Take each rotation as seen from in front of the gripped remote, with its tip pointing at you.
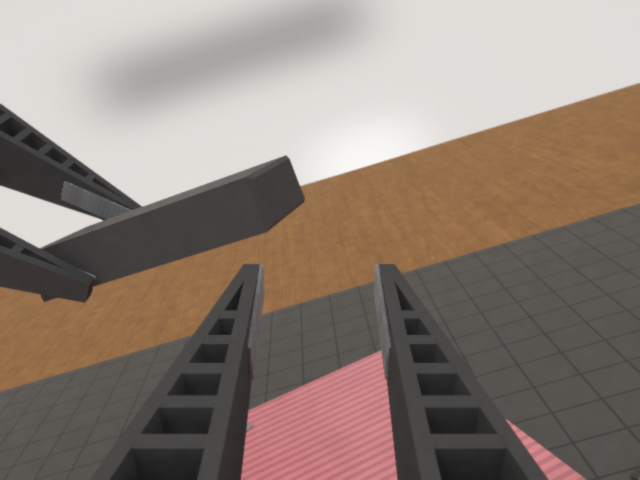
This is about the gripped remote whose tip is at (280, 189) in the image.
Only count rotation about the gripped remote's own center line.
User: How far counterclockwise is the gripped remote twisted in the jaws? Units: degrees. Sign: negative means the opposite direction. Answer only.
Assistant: -16
